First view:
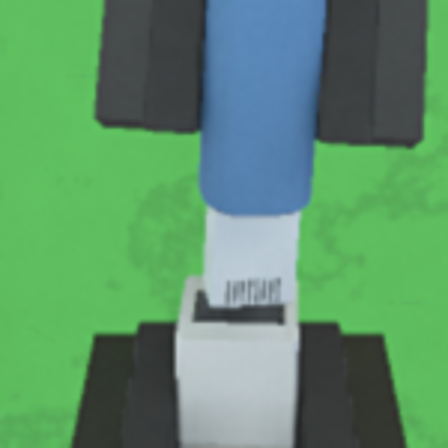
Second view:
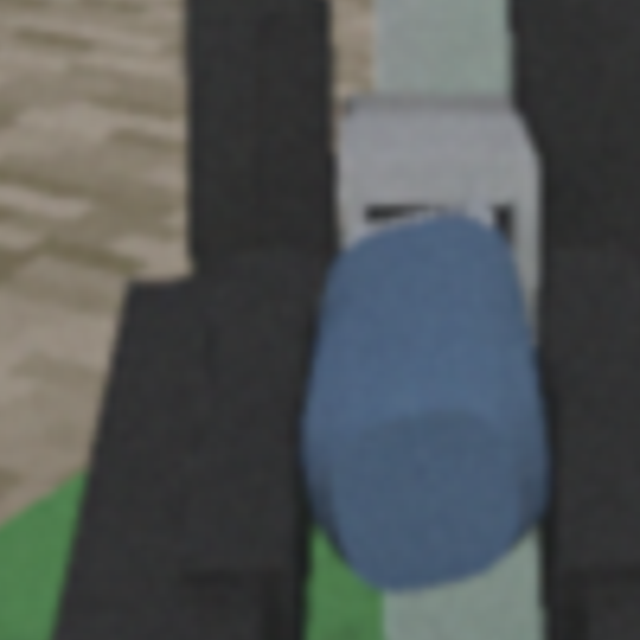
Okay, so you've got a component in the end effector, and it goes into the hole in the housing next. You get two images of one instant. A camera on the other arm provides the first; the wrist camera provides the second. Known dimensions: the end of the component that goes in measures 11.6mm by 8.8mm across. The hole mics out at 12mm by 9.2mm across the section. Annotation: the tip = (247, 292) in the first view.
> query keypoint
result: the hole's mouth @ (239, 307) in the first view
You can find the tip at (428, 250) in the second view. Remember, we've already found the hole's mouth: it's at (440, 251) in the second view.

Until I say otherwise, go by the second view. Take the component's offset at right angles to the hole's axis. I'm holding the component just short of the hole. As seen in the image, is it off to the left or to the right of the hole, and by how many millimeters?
To the left, 1 mm

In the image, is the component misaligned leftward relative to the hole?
Yes

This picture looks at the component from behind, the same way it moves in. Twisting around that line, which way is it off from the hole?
Counterclockwise.

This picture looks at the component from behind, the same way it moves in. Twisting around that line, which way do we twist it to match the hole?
Clockwise.

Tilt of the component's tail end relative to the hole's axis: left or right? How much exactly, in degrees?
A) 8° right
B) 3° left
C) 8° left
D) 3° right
B
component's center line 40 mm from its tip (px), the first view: (264, 19)
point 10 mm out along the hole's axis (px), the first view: (239, 243)
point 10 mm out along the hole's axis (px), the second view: (447, 289)
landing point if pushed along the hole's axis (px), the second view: (426, 240)
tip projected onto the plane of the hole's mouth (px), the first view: (247, 311)

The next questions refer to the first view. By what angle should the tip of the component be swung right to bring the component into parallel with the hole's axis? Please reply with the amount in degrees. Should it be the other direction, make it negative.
3

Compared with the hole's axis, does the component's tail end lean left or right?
right
